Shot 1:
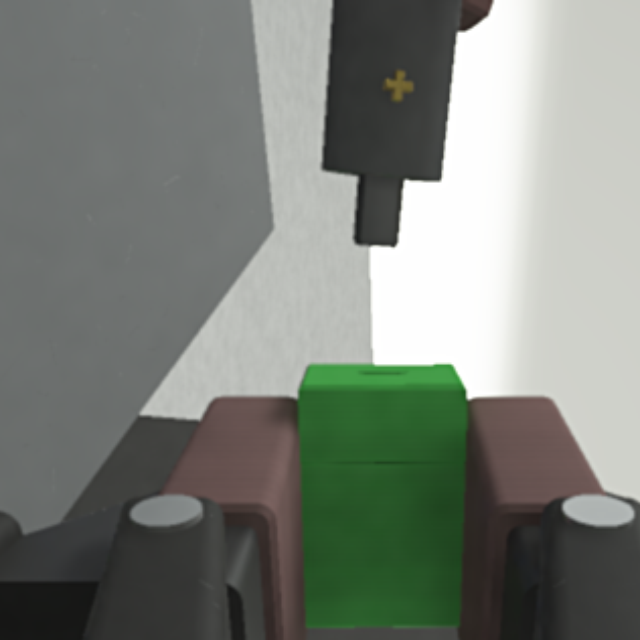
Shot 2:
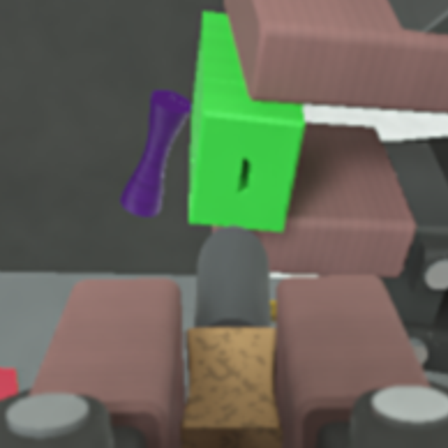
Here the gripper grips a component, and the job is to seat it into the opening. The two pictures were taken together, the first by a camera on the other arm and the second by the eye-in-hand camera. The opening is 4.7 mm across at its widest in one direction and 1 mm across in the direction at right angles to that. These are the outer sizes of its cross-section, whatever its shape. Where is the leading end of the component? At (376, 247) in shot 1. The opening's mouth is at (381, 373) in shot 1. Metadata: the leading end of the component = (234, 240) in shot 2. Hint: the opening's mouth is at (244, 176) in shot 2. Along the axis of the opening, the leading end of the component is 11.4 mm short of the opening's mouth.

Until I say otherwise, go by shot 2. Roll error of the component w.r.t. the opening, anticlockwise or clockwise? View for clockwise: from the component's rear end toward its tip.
Anticlockwise
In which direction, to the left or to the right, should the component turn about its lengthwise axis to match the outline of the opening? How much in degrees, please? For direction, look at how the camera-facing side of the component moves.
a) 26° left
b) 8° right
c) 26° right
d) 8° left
b
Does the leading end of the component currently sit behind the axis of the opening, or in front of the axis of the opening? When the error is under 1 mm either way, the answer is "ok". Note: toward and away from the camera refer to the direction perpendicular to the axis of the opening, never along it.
ok
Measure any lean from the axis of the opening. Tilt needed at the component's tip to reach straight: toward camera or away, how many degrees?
Toward, 6°
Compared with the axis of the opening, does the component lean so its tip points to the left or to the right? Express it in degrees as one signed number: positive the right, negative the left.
+1
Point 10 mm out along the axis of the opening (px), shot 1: (381, 263)
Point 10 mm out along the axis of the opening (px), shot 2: (247, 229)
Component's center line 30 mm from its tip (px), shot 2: (231, 432)
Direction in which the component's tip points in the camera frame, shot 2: [-0.01, -0.66, 0.75]
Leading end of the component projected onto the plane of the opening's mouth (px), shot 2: (232, 179)
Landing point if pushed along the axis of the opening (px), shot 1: (376, 370)
